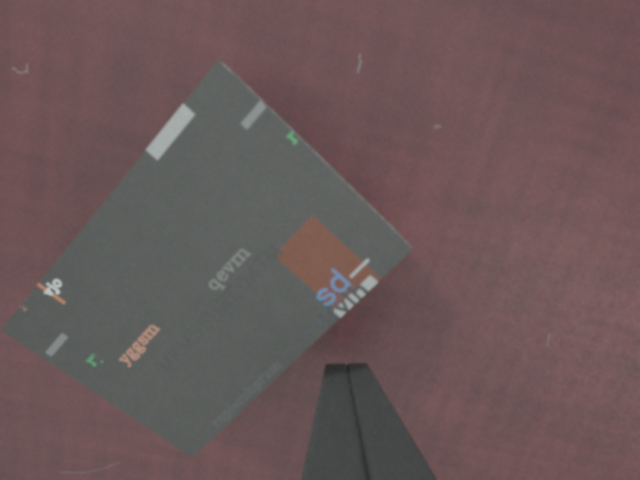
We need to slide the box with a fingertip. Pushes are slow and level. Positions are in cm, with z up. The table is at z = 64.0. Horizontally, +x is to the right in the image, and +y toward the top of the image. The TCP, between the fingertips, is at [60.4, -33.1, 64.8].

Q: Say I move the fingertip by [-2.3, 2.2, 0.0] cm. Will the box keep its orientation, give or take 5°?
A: Yes.
